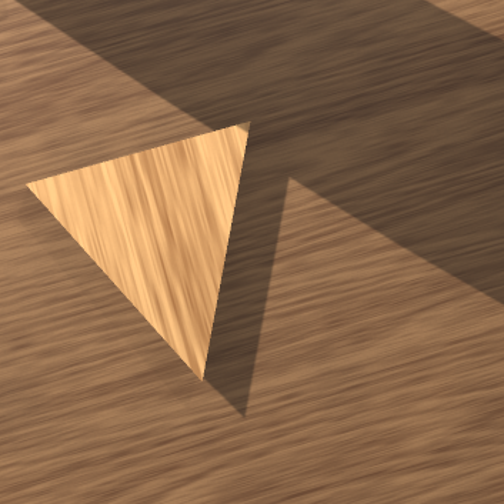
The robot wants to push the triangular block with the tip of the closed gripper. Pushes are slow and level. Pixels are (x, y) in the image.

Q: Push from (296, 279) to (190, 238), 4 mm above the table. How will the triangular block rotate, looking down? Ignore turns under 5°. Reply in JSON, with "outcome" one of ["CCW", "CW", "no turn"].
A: {"outcome": "no turn"}
